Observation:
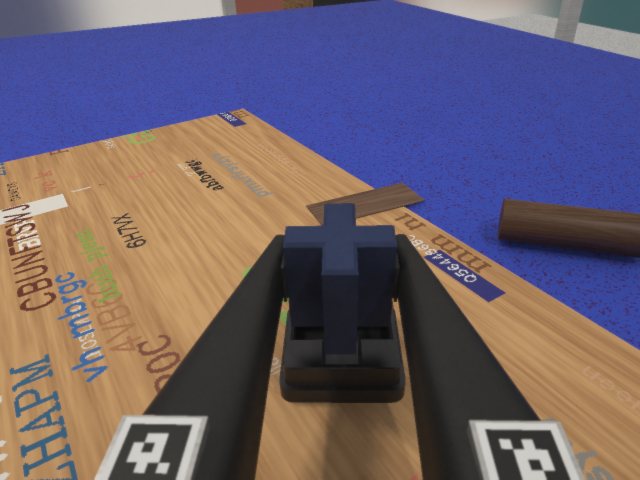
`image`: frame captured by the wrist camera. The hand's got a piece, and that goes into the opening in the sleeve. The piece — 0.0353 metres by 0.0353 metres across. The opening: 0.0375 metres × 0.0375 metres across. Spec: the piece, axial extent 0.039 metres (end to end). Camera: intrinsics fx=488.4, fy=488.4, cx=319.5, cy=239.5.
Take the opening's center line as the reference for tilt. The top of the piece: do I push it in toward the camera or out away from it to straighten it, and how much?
Out away from the camera, 6 degrees
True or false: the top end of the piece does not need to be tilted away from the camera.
False
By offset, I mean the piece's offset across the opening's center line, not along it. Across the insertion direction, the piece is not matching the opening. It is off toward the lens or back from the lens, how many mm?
Toward the lens, 8 mm.
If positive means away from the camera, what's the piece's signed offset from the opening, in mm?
-8 mm
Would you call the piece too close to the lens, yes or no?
Yes
